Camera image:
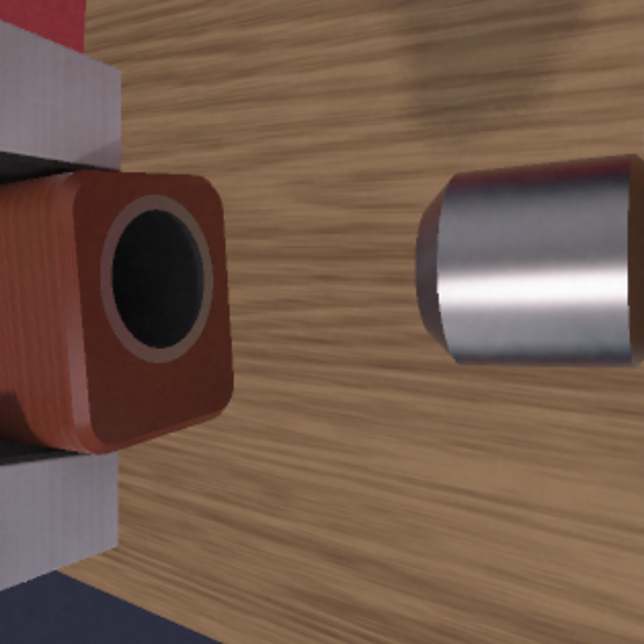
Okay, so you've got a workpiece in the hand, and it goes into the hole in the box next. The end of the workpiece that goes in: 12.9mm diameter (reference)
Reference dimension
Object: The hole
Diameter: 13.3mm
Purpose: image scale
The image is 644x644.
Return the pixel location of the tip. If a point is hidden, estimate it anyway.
(434, 271)
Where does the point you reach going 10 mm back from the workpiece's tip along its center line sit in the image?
(597, 263)
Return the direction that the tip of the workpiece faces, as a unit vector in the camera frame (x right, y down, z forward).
[-0.84, 0.00, 0.54]
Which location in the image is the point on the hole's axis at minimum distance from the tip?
(457, 267)
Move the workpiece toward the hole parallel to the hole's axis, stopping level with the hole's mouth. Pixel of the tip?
(130, 282)
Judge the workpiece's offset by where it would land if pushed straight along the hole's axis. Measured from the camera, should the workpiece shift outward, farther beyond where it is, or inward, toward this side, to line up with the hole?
Outward
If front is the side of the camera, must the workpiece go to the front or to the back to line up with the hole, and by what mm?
To the back, 4.2 mm.
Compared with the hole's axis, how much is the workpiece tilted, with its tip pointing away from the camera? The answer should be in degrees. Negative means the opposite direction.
-8
